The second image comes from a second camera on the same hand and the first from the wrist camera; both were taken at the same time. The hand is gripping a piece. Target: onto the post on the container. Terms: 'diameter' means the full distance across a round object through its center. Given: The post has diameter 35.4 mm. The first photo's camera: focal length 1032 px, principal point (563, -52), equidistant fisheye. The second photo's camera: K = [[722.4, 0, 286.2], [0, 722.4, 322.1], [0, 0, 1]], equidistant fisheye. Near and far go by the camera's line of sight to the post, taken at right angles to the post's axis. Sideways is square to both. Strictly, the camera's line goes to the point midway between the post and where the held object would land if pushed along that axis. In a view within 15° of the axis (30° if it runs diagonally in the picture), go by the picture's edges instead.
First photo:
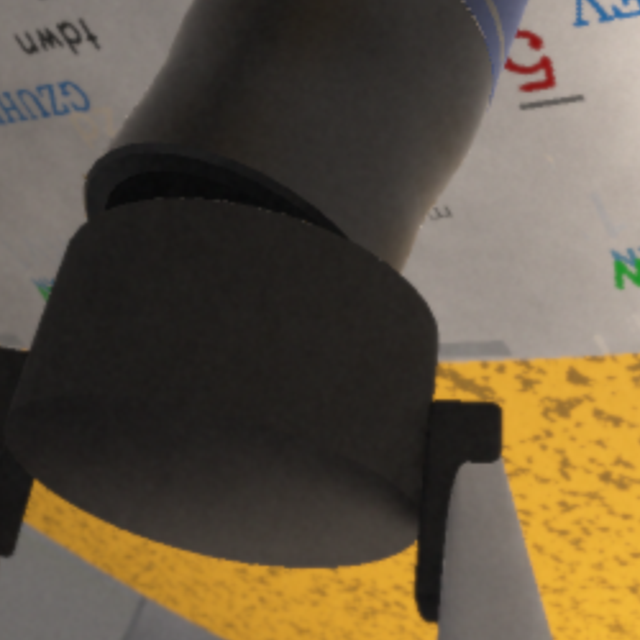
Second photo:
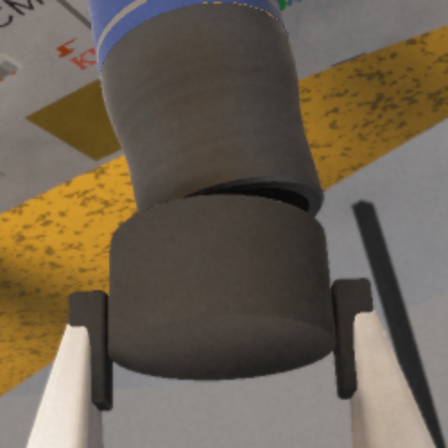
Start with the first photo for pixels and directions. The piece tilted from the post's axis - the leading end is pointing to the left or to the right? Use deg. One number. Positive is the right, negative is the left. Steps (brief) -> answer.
Leading end at (248, 316)
20 mm back along its center line: (210, 490)
If it were straight, that would be at (170, 476)
The difference has a component of 42.2 px to the right
At about 10.82 px/mm, that's 42.2 / 10.82 = 3.9 mm
Its rear end leans asin(3.9 / 20) = 11° that way, so its leading end points to the left
Answer: -11
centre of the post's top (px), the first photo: (224, 269)
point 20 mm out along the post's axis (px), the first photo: (144, 421)
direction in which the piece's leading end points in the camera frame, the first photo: [0.01, -0.61, 0.79]
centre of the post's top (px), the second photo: (235, 224)
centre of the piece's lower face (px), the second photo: (218, 245)
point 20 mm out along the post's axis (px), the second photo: (260, 323)
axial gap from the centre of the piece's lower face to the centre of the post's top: 4.0 mm
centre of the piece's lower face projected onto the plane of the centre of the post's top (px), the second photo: (213, 225)
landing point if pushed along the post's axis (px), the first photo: (262, 287)
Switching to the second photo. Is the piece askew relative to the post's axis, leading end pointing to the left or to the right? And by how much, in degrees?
right, 10 degrees
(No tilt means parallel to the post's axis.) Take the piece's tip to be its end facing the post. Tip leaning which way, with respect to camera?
Away from the camera.
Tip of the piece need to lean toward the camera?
Yes
